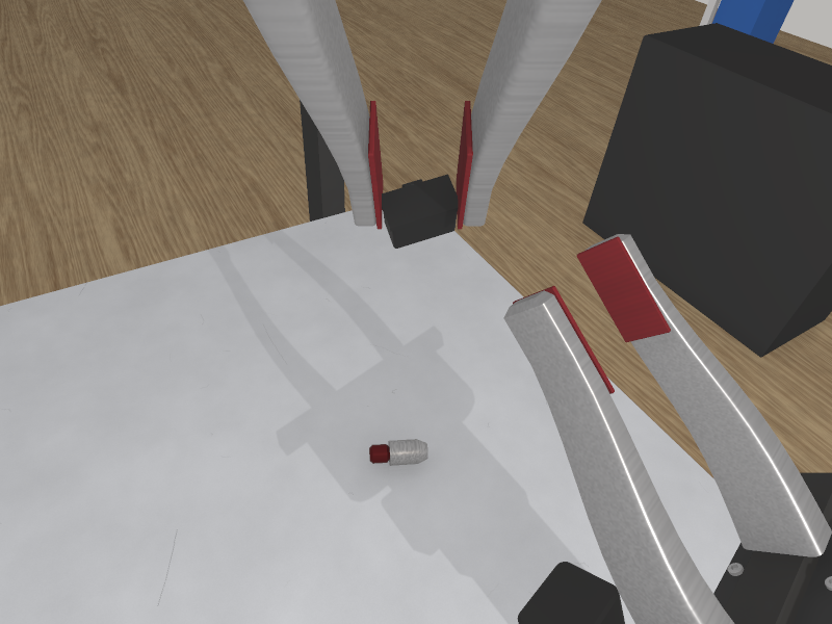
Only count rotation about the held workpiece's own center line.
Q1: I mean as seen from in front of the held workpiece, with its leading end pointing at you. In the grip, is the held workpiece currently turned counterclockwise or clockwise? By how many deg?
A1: Clockwise, 19°
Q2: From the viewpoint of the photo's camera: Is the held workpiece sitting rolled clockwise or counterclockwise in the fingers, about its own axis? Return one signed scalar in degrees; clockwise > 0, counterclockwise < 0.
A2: -19
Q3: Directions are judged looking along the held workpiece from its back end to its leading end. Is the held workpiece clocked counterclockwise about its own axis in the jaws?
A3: Yes
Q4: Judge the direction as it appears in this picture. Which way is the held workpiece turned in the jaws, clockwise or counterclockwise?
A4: Counterclockwise
